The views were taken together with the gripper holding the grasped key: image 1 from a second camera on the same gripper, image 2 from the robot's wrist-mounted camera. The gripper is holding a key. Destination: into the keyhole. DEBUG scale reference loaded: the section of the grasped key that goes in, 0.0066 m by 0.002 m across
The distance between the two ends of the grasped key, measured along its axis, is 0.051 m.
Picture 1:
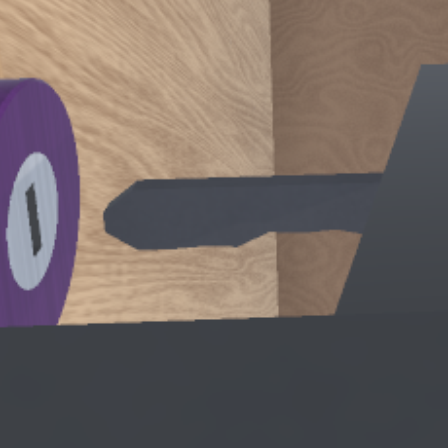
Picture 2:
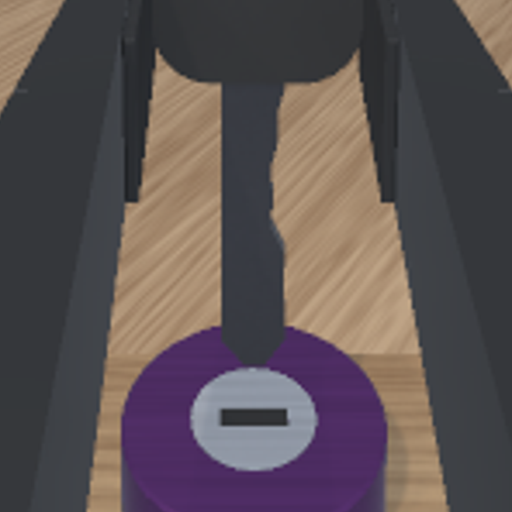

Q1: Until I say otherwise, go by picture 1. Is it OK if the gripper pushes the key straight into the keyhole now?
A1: Yes. It's lined up and straight, so guide it straight in.
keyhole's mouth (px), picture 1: (33, 220)
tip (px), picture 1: (107, 217)
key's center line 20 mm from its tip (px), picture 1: (315, 211)
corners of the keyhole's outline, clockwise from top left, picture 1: (33, 181), (41, 246), (33, 259), (24, 192)
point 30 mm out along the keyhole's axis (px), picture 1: (345, 208)
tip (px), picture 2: (254, 357)
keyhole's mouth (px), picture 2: (253, 417)
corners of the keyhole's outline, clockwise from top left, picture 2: (219, 408), (287, 408), (288, 426), (219, 426)
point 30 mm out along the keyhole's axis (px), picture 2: (254, 154)
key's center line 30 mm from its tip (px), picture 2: (256, 89)
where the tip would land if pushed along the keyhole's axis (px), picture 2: (253, 417)
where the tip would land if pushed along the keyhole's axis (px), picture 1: (33, 220)
